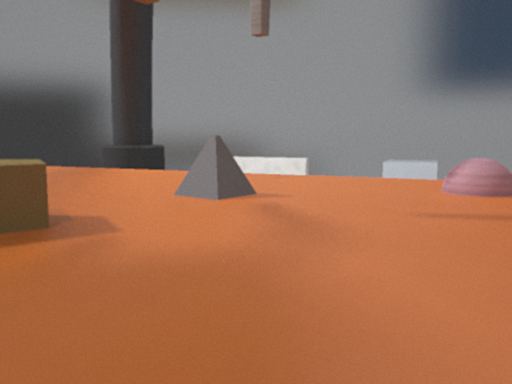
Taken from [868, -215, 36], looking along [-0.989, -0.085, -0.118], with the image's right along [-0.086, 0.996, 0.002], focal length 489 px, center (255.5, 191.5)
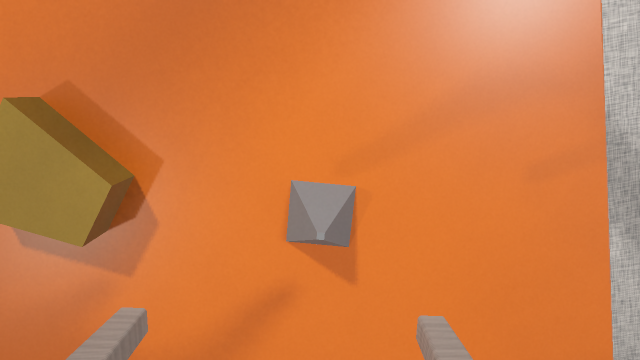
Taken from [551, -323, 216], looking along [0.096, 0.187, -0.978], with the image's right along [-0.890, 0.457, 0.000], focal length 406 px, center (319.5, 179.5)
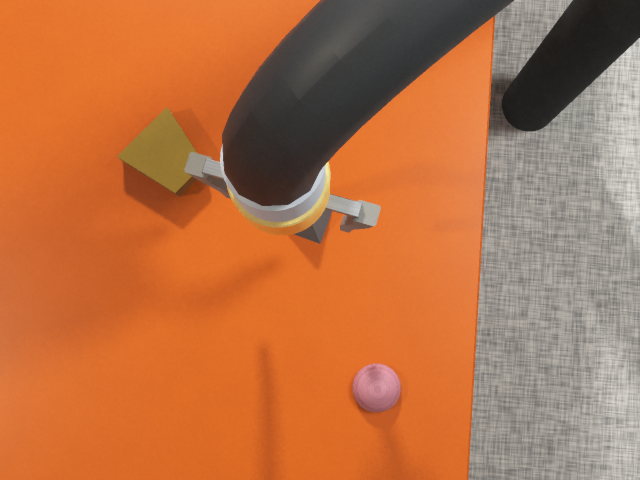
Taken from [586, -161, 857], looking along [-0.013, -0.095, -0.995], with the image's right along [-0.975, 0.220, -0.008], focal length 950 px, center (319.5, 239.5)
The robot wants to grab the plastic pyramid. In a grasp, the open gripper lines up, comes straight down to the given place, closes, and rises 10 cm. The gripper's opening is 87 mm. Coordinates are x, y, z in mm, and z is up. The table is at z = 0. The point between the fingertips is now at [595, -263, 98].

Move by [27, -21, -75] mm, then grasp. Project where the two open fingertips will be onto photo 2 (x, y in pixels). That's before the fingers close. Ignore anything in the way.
[141, 226] and [315, 231]

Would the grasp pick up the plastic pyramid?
No

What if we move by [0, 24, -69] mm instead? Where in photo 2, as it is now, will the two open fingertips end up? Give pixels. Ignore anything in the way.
[230, 283] and [404, 288]

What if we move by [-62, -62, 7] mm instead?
[211, 46] and [543, 57]
